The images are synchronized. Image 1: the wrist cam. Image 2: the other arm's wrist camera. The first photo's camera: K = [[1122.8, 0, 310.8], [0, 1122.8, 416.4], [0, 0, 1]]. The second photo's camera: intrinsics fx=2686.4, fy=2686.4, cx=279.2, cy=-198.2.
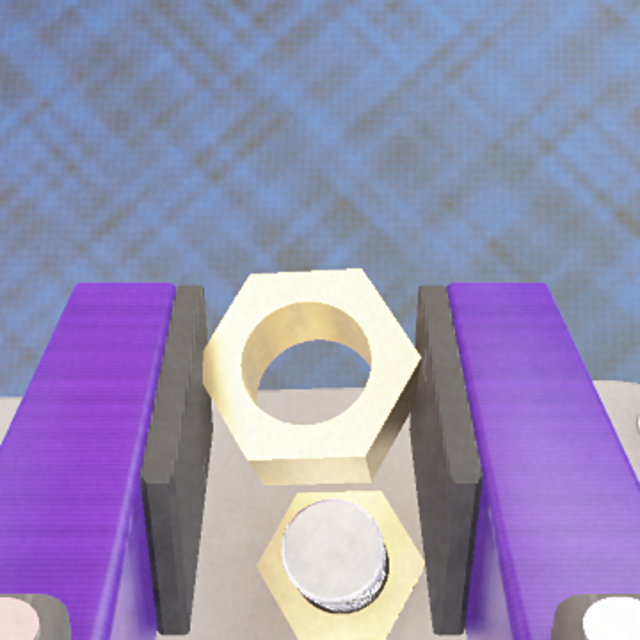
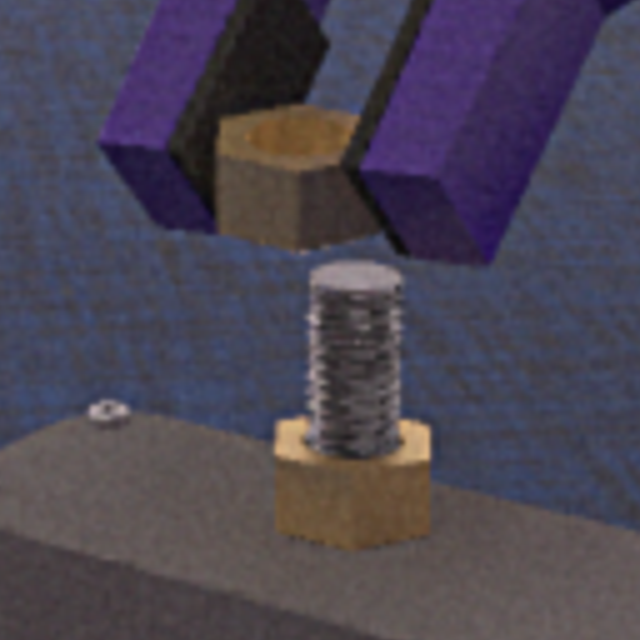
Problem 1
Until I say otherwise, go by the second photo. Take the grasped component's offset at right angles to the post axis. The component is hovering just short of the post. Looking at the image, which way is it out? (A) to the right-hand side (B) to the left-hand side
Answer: B
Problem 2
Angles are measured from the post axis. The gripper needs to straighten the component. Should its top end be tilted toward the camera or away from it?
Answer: away
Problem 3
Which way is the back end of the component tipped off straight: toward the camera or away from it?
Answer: The back end is tipped toward the camera.
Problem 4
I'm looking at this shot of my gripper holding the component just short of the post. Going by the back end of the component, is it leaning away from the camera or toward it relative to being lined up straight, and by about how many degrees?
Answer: Toward the camera, 6°
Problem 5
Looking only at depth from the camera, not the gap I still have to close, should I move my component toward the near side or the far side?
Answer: Toward the far side.
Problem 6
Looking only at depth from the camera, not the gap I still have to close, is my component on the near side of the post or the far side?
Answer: It's on the near side.
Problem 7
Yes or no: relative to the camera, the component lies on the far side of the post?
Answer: No
